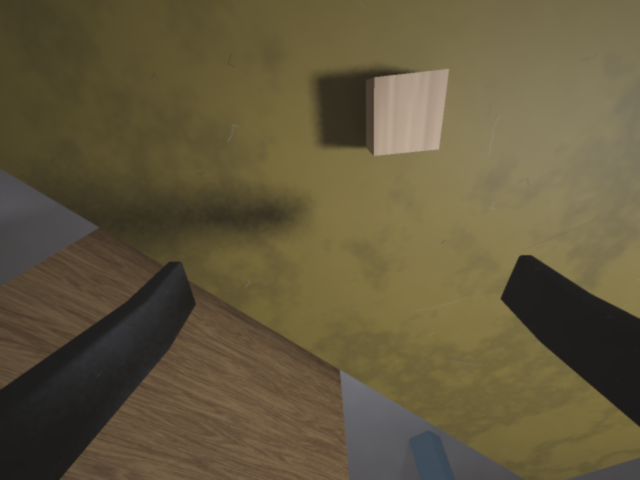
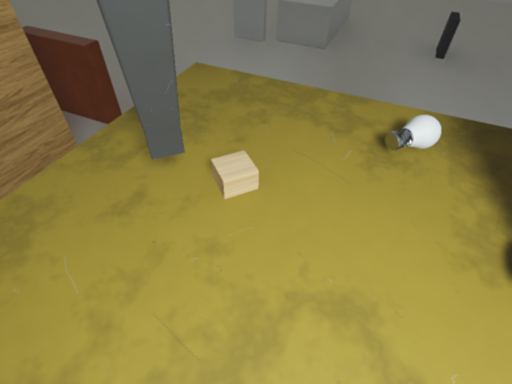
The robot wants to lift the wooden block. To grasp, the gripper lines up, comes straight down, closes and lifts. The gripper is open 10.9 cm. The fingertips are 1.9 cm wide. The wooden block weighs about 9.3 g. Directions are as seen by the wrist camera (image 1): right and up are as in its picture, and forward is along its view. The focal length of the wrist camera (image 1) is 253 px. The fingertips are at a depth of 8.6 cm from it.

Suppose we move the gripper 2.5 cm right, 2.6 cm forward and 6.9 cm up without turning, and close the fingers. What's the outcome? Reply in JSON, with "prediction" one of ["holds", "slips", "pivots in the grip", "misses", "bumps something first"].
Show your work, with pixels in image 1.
Open fingertips: (276, 117) and (522, 113)
Their height above the table: 0.8 cm
Way in: clear.
The fingers overlap it by 1.1 cm from their tips.
Width at the pads: 2.8 cm
Once gripped, the pads press on it head-on.
Weight: about 9.3 g
Center of mass: (401, 114), 0.1 cm horizontally from the middle of where it's gripped
The pads can hold that.
Answer: {"prediction": "holds"}
